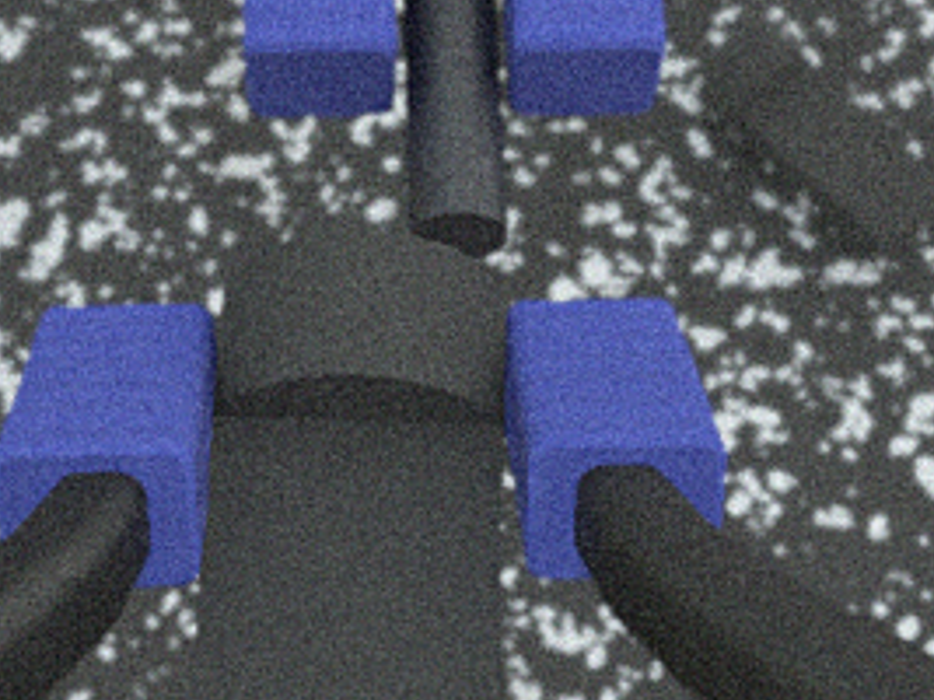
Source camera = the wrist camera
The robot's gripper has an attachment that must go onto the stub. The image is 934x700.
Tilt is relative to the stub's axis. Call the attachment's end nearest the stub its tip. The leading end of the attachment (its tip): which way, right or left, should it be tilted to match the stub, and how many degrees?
Left, 3°

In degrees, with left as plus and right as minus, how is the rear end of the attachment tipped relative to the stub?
+3°

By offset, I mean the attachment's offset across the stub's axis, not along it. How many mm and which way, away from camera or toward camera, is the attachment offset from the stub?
9.5 mm toward the camera.

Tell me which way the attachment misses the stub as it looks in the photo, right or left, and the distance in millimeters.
Left, 6.3 millimeters
